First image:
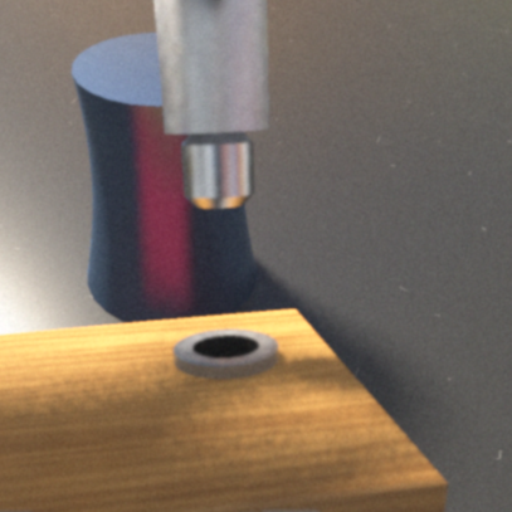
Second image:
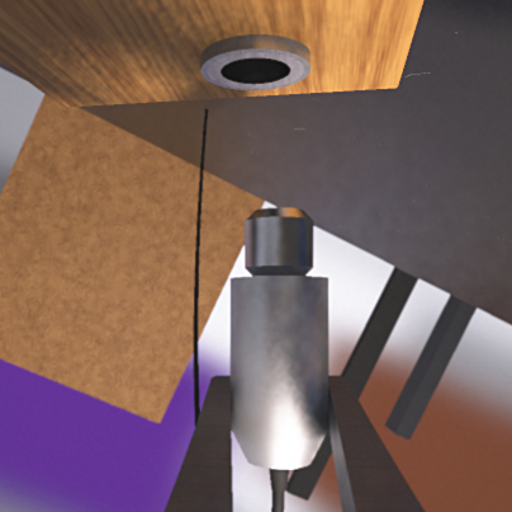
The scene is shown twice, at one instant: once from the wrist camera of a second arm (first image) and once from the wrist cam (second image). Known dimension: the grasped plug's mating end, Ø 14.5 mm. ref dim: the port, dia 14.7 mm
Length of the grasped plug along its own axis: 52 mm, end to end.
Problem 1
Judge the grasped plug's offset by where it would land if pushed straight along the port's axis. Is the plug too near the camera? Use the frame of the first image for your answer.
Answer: No

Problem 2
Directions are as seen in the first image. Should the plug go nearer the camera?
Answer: Yes

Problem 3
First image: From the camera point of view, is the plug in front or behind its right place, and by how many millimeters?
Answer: Behind, 4.9 mm
